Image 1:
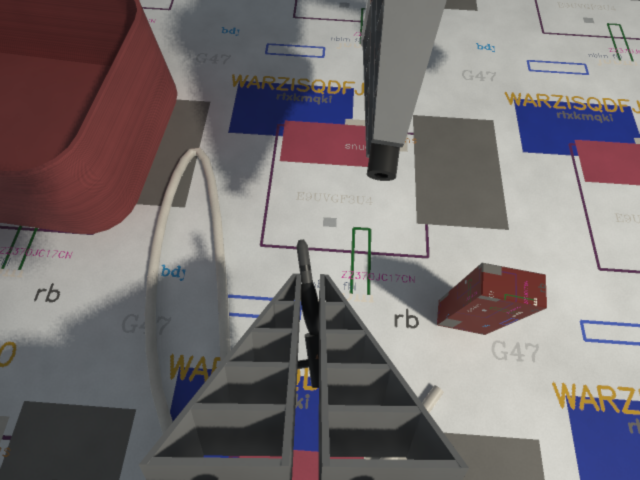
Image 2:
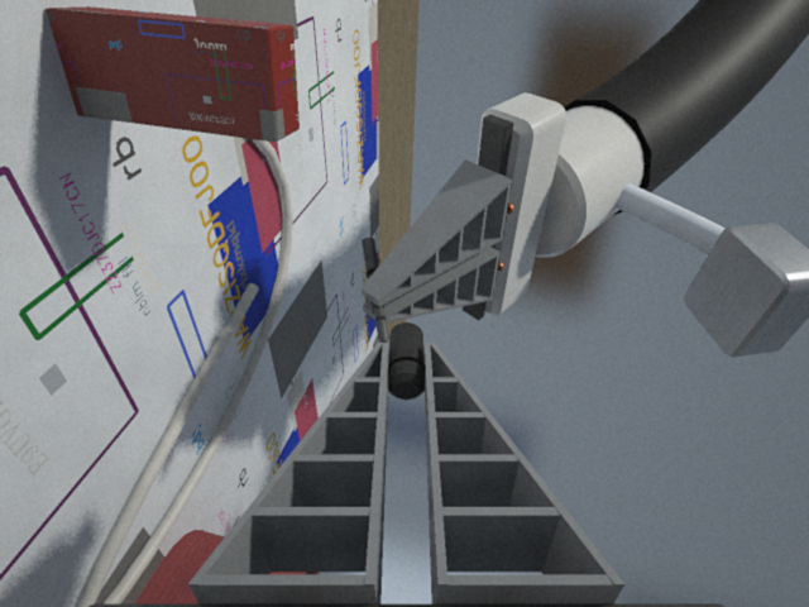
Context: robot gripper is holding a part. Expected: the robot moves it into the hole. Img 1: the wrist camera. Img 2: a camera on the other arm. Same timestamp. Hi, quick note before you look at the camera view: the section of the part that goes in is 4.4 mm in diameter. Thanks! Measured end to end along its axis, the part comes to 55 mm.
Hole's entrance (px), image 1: (381, 175)
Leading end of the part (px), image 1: (301, 239)
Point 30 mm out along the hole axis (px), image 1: (370, 256)
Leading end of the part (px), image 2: (384, 342)
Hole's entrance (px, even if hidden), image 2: (406, 335)
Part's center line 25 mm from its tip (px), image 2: (376, 293)
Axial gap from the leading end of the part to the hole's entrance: 26.3 mm
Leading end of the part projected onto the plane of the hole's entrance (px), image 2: (381, 391)
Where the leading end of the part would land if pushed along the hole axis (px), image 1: (312, 173)

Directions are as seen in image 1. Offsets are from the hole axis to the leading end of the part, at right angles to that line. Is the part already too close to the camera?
No

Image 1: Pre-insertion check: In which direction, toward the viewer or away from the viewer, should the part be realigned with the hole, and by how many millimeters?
Toward the viewer, 7.7 mm

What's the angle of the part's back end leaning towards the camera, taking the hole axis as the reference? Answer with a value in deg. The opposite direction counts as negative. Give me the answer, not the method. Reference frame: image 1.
-10

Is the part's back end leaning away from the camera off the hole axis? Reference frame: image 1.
Yes

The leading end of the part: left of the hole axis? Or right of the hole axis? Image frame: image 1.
Left

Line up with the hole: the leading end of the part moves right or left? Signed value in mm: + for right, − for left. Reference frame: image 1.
25.6

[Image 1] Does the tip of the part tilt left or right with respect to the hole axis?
Left

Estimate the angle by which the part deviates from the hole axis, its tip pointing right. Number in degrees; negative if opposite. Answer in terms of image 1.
-17

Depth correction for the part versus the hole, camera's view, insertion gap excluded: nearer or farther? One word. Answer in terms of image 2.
nearer

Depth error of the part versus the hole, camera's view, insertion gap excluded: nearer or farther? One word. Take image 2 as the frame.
farther

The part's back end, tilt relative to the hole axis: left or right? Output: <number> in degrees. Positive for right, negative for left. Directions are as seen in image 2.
-10

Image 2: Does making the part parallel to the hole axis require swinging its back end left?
No
